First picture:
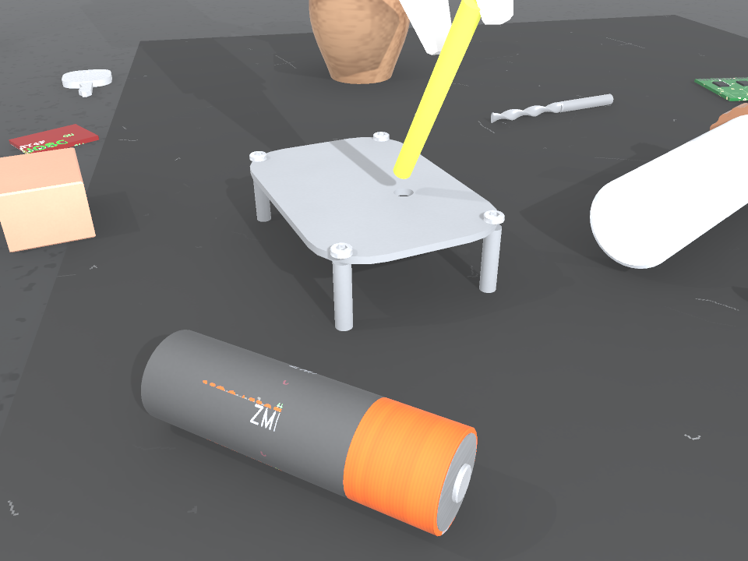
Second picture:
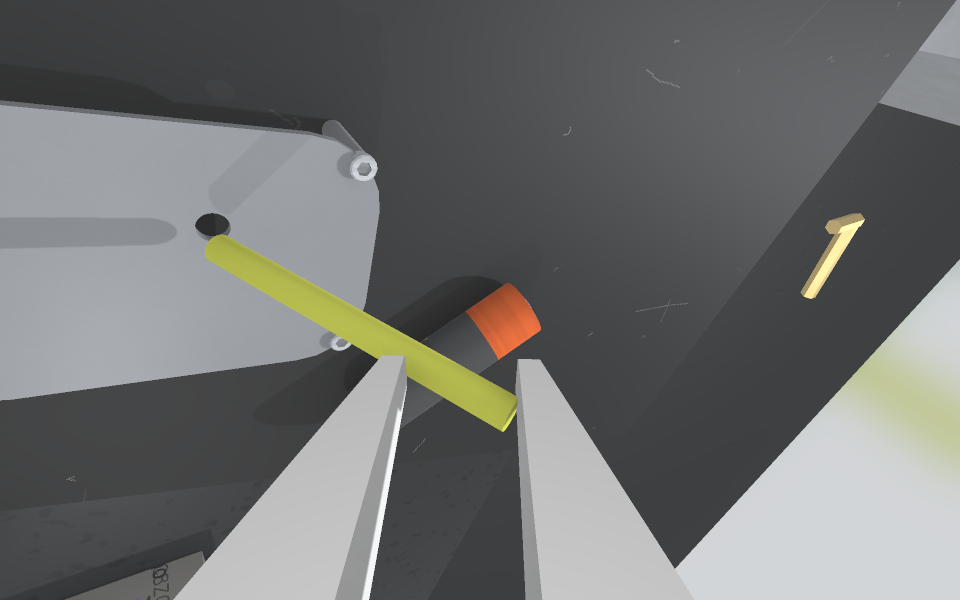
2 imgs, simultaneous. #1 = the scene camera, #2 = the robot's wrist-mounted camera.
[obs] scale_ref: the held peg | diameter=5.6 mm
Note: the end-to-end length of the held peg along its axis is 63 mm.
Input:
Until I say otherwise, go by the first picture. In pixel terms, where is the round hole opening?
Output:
(403, 192)

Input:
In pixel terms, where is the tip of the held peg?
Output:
(402, 171)

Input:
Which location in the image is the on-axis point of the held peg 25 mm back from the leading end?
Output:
(426, 115)

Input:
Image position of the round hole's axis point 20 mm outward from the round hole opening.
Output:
(404, 129)

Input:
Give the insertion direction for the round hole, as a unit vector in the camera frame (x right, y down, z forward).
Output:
[0.01, 0.86, 0.51]

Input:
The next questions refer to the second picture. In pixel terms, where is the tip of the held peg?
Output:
(218, 248)

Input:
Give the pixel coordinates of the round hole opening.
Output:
(213, 227)

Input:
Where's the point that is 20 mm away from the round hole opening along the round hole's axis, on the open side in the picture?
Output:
(225, 282)

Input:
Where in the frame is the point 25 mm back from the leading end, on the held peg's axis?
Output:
(318, 305)

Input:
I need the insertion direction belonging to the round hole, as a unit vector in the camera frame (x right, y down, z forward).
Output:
[-0.47, -0.57, 0.67]

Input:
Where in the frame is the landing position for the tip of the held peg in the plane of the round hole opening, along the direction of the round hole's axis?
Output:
(214, 230)

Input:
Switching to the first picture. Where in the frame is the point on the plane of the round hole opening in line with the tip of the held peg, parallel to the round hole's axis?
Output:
(401, 193)

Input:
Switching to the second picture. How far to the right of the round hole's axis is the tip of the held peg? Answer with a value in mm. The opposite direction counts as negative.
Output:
0

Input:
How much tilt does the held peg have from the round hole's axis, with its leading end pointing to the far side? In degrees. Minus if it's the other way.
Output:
-5

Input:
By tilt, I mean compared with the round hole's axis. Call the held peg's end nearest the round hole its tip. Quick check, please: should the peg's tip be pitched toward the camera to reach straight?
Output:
No

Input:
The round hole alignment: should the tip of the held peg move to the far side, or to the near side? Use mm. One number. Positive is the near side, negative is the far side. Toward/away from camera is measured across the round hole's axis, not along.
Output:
1

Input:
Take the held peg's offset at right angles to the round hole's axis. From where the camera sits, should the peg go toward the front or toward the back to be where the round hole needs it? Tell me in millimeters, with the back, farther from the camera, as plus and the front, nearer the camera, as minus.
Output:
-1 mm

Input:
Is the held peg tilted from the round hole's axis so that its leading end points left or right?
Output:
left

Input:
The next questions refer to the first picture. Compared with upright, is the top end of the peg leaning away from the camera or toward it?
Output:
toward

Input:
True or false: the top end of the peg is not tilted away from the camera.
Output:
True
